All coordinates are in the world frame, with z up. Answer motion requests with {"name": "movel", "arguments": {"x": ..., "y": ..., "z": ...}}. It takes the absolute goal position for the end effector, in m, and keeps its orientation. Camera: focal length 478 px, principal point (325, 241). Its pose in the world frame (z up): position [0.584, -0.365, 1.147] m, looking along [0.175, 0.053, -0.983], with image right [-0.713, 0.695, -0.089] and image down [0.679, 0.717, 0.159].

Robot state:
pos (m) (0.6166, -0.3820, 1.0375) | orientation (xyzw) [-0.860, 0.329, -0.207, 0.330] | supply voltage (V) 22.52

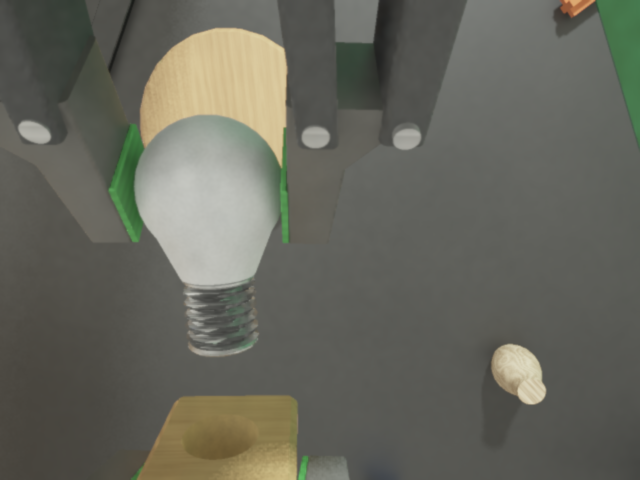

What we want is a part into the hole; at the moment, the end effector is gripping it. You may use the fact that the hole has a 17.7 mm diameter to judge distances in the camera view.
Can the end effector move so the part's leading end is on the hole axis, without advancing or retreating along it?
{"name": "movel", "arguments": {"x": 0.6163, "y": -0.3813, "z": 1.0439}}

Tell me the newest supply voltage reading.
22.52 V
